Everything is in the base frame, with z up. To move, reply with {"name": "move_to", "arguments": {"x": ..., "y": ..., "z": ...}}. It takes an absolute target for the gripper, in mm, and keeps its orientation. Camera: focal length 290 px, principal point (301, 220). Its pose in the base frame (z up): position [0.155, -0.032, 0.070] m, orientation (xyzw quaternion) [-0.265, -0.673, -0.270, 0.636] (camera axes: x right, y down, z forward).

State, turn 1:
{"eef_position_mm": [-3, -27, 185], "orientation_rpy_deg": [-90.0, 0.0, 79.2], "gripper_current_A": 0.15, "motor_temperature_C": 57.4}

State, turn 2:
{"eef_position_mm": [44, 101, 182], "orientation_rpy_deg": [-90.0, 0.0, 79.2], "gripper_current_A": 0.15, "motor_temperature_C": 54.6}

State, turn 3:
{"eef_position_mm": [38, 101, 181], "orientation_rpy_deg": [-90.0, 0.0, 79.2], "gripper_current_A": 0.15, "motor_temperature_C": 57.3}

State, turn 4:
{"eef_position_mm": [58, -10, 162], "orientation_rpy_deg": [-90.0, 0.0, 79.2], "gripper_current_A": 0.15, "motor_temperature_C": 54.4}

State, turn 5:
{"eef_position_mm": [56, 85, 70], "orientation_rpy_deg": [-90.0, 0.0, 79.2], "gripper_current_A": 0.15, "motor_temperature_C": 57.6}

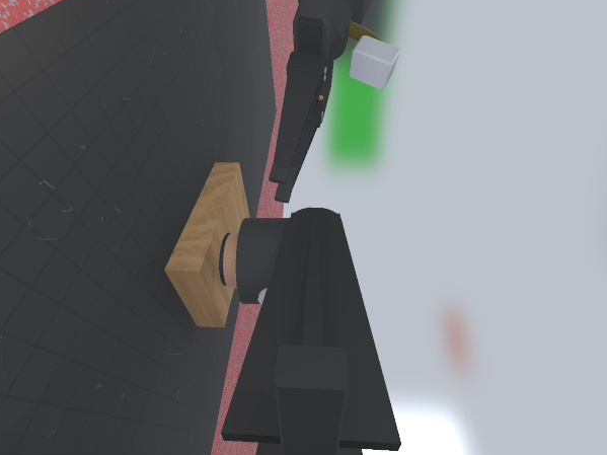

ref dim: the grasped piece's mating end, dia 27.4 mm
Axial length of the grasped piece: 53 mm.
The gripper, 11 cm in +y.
{"name": "move_to", "arguments": {"x": 56, "y": 195, "z": 70}}
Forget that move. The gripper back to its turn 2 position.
{"name": "move_to", "arguments": {"x": 44, "y": 101, "z": 182}}
